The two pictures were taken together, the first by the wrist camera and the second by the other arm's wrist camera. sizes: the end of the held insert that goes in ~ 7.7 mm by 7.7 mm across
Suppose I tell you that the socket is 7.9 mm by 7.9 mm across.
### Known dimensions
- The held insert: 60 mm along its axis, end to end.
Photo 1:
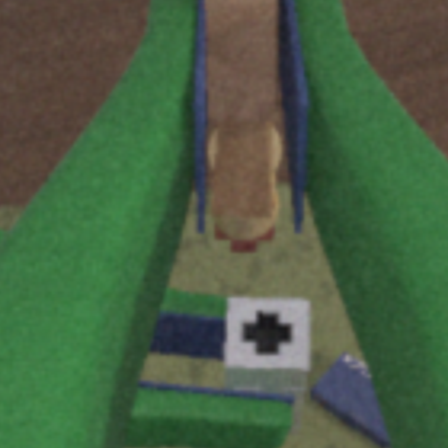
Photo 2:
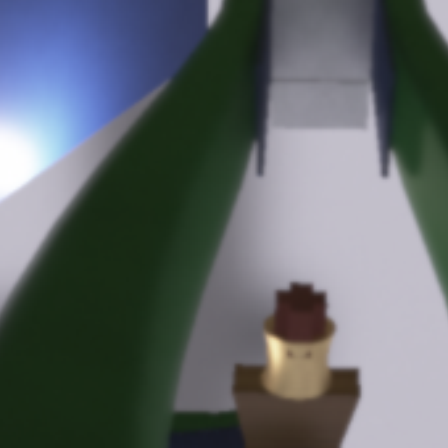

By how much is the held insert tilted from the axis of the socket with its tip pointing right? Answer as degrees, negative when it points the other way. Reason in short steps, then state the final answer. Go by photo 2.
Tip at (301, 296)
30 mm back along its center line: (293, 436)
If it were straight, that would be at (297, 434)
The difference has a component of 3.8 px left
At about 6.04 px/mm, that's 3.8 / 6.04 = 0.6 mm
Its back end leans asin(0.6 / 30) = 1° that way, so its tip points right
=> +1

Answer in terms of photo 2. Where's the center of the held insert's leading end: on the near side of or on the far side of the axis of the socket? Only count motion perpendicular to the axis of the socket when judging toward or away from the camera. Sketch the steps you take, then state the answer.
Photo 2: tip at (301, 296), socket at (319, 108)
Photo 1: tip at (245, 230), socket at (267, 332)
Let g be the gap along the axis, d the offset away from photo 2's camera, and s the offset to the right in photo 2
s ≈ -1.7 mm
In photo 2 it looks 28.2 mm out along the axis: 0.9 g - 0.43 d = 28.2
In photo 1 it looks -3.8 mm across the axis (right is positive): 1.0 d - 0.05 s = -3.8
Solving: g = 29.5 mm, d = -3.9 mm
=> near side

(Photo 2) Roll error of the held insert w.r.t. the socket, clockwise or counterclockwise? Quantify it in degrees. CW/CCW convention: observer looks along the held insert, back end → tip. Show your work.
Across its tip, its midline runs from (275, 295) to (327, 297)
Matched to the socket, that would run from (275, 295) to (327, 297)
So it's rolled about 0°
=> 0 degrees

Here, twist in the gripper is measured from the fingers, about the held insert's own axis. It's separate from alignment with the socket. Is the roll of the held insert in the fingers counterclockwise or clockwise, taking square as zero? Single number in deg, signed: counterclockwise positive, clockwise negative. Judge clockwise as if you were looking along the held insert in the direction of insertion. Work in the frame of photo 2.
-3
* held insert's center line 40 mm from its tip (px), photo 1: (244, 7)
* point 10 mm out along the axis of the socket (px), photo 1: (269, 298)
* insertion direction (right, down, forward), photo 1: [0.00, 0.75, 0.66]
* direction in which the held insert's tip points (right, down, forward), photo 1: [0.02, 0.74, 0.68]
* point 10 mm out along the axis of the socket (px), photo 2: (317, 172)
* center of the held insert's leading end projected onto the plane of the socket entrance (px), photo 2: (305, 120)
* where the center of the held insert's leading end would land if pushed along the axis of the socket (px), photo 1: (242, 341)

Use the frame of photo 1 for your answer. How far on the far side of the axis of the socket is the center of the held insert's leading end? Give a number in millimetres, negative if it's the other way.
-1.8

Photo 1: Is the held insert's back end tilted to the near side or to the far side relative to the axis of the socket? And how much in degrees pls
near side, 1 degree
